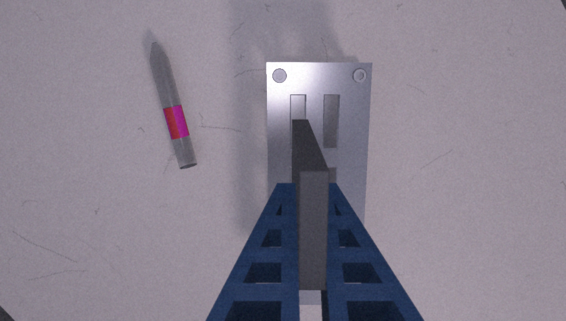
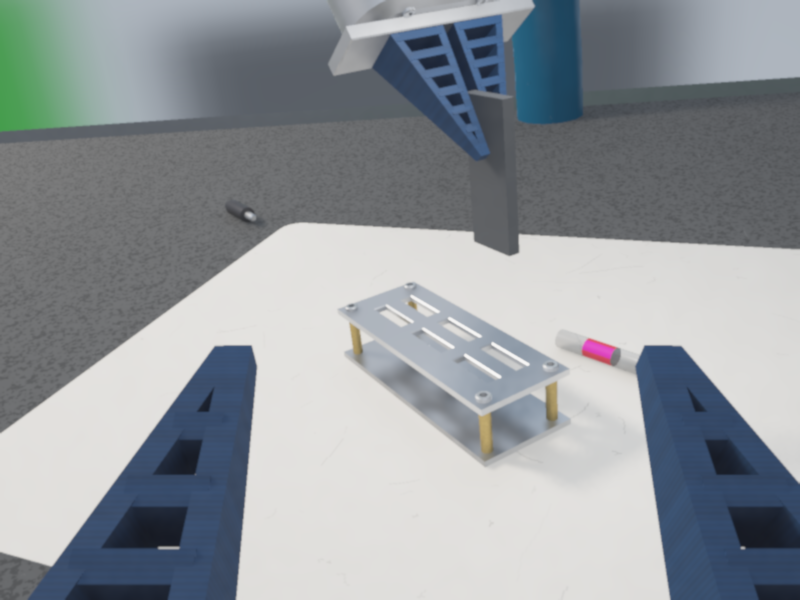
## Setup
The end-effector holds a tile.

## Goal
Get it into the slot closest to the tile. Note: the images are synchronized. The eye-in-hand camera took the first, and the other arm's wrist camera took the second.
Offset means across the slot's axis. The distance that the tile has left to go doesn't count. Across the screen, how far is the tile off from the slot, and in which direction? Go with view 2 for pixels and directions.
0.7 mm to the left

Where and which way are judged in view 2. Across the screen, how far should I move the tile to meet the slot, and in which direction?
0.7 mm to the right

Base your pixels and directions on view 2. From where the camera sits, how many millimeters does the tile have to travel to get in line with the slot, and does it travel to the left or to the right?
0.7 mm, to the right

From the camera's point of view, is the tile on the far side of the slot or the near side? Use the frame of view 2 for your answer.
The far side

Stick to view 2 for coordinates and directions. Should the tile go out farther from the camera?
No

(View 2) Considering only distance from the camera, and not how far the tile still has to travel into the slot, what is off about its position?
It is too far from the camera
